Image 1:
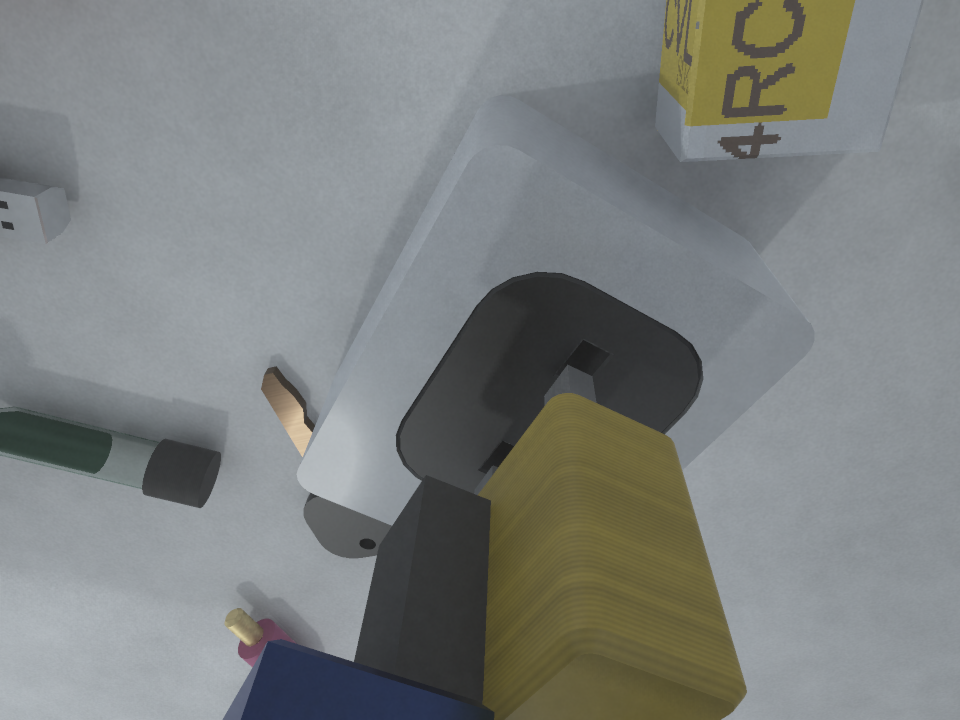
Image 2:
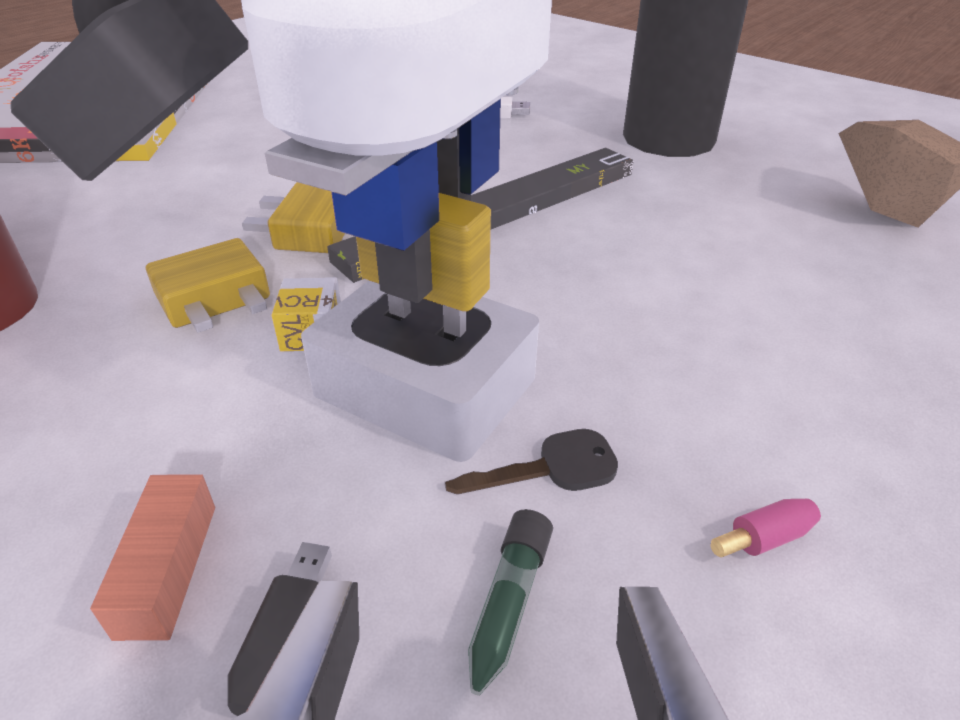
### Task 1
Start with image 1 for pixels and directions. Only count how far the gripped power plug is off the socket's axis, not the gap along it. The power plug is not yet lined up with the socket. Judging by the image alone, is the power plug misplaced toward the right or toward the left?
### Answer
Toward the left
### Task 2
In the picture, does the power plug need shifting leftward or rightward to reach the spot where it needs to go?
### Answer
It needs shifting rightward.
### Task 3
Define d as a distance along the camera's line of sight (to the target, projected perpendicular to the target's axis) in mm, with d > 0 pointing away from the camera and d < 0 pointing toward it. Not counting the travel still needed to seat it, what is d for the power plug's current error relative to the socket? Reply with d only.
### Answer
2.1
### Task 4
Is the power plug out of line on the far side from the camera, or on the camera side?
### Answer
On the far side from the camera, 2.1 mm.
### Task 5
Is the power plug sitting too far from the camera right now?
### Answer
Yes
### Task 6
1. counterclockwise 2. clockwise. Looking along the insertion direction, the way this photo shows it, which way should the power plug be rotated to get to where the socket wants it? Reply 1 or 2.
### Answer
2
